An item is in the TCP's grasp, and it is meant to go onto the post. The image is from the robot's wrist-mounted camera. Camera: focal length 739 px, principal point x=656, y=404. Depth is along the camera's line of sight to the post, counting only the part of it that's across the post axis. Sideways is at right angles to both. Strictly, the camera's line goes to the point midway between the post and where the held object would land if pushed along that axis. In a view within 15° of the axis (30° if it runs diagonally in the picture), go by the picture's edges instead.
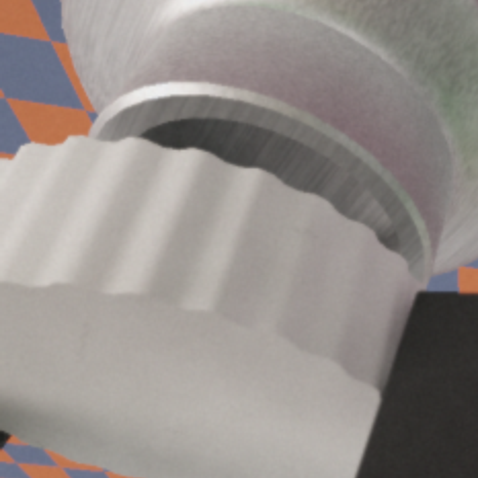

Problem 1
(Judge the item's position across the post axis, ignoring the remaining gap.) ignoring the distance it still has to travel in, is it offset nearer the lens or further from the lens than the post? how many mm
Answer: nearer the lens, 0.8 mm

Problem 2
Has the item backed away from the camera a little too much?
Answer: No

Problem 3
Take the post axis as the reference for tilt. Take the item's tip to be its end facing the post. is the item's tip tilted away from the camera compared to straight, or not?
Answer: no

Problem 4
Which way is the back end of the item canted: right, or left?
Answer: It's canted right.

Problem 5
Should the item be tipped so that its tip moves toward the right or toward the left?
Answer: Its tip should move toward the right.

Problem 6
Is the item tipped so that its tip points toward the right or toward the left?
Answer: Its tip points toward the left.

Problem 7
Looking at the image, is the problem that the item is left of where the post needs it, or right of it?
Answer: It's left of it.

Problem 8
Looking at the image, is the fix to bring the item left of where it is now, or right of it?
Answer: The fix is to bring it right.

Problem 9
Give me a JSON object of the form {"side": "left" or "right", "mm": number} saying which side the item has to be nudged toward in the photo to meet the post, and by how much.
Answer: {"side": "right", "mm": 0.7}
